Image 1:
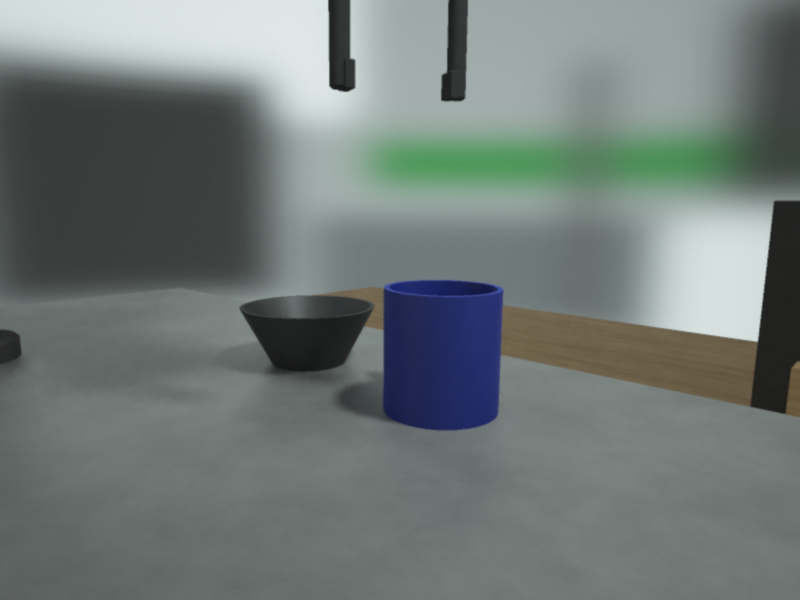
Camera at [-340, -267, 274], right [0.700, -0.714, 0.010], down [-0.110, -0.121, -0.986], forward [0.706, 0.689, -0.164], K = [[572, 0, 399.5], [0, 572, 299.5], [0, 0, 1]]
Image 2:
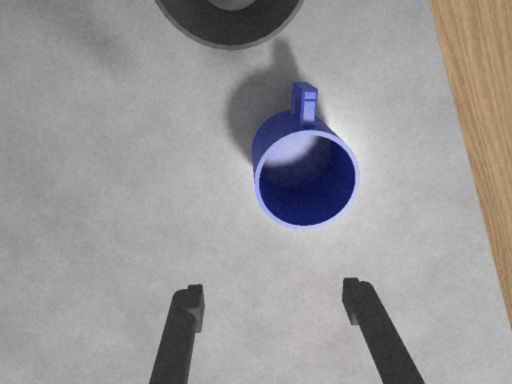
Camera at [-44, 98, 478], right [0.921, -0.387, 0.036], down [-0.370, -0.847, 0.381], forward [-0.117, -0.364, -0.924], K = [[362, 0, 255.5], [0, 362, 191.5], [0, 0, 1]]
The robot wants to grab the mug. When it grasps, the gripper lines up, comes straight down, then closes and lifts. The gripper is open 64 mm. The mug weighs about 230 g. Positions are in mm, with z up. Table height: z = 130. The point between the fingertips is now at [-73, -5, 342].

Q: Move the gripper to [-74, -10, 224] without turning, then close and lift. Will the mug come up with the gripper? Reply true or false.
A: false

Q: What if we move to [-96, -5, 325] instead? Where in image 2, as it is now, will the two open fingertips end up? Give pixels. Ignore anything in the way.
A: [166, 289] and [292, 283]

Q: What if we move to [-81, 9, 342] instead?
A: [174, 277] and [316, 271]

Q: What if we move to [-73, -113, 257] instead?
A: [275, 327] and [355, 324]

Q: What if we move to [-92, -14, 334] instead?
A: [179, 311] and [308, 305]

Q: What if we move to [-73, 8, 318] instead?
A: [197, 246] and [322, 241]

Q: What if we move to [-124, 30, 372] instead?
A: [27, 326] and [203, 317]

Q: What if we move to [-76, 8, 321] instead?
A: [190, 251] and [317, 246]
